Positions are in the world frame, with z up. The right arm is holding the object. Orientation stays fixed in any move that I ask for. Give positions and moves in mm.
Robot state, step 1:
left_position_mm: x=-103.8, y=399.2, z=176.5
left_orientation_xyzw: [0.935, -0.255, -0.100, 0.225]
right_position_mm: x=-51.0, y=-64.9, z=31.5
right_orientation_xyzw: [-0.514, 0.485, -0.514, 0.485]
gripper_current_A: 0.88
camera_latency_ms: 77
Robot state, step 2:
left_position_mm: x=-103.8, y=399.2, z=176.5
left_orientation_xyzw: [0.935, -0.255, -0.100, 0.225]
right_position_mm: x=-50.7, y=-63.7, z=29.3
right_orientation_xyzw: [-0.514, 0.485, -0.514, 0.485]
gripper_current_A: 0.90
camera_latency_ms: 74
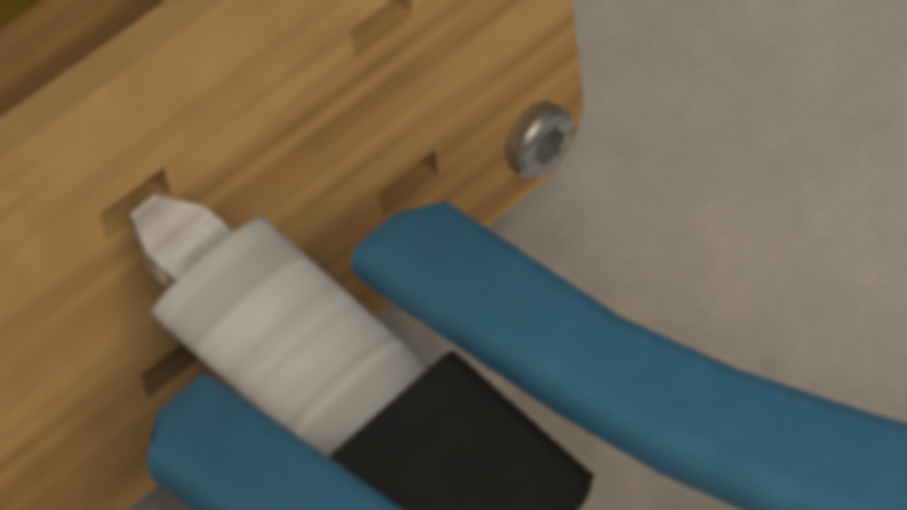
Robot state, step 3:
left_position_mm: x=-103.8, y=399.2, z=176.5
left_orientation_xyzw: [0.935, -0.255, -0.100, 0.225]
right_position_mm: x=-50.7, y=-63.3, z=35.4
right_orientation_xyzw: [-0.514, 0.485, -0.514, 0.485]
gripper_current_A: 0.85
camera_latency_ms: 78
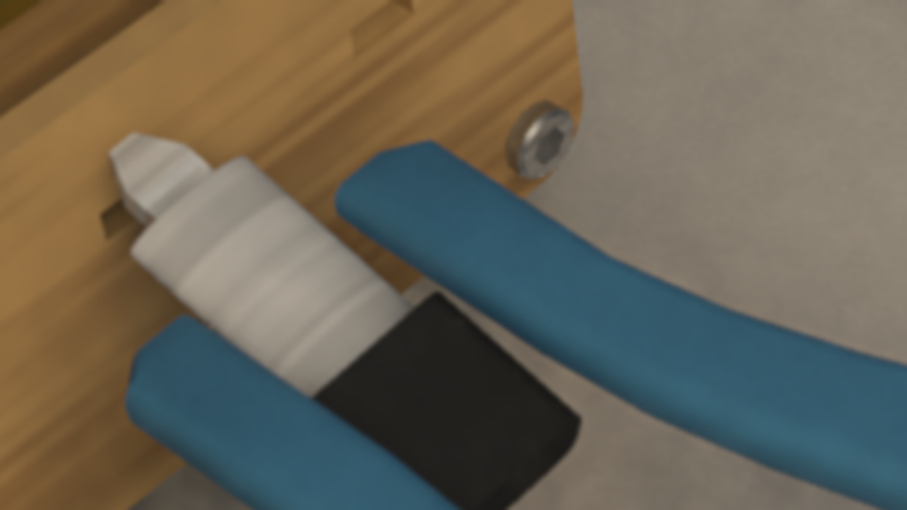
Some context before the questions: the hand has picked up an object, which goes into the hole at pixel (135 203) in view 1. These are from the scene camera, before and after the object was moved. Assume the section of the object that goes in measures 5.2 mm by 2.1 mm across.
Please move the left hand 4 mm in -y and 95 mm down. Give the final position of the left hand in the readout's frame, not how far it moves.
x=-103.8, y=395.2, z=81.5
